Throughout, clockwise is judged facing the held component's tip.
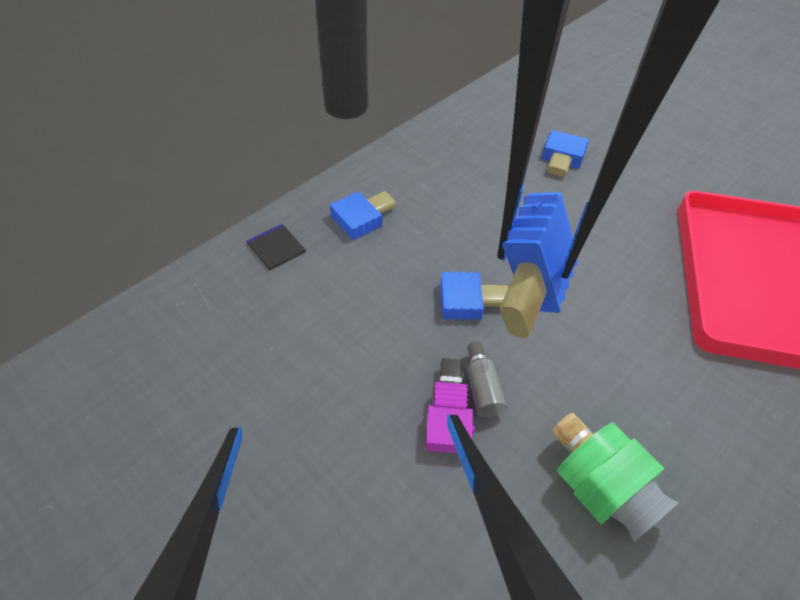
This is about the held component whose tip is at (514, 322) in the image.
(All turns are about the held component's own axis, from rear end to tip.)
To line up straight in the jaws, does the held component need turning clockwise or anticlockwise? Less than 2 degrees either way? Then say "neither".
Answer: clockwise
